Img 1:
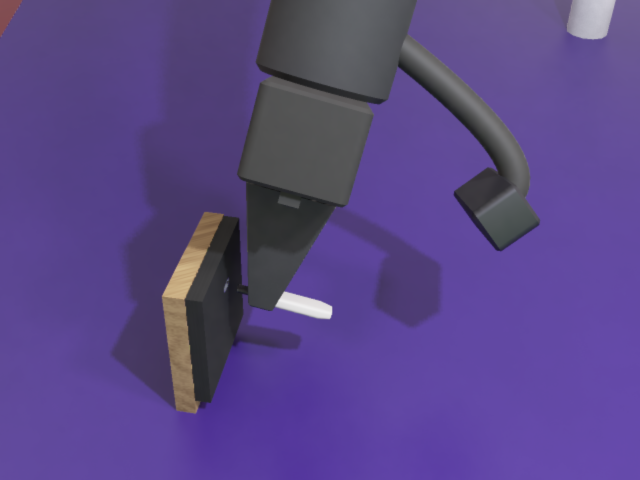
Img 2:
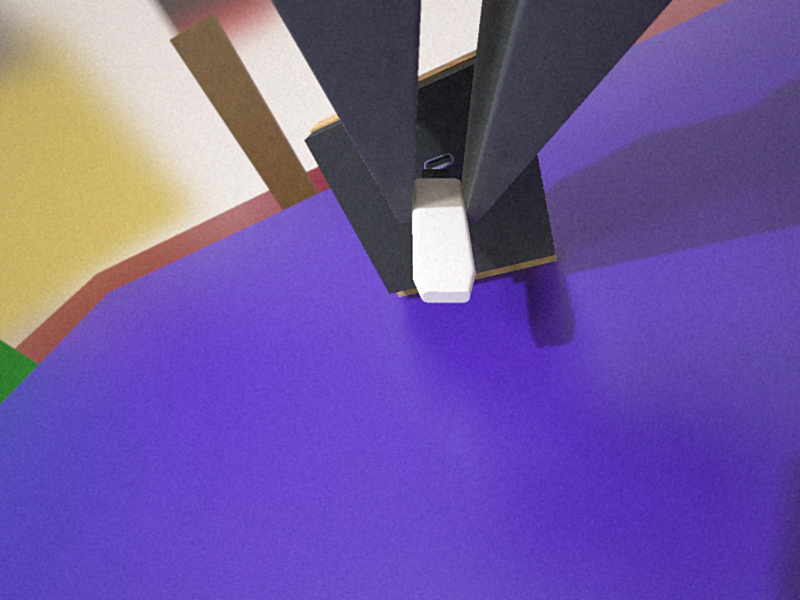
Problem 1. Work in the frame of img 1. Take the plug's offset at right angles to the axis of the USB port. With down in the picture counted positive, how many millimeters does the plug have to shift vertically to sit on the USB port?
-1 mm
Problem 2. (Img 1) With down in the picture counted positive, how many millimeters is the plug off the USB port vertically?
1 mm
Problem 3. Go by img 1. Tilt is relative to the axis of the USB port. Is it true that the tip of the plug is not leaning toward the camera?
No
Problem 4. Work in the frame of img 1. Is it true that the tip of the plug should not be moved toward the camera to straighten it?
Yes
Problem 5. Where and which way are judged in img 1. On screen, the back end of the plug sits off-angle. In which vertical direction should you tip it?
Up
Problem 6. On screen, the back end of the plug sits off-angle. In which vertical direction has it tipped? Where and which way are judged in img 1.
Down
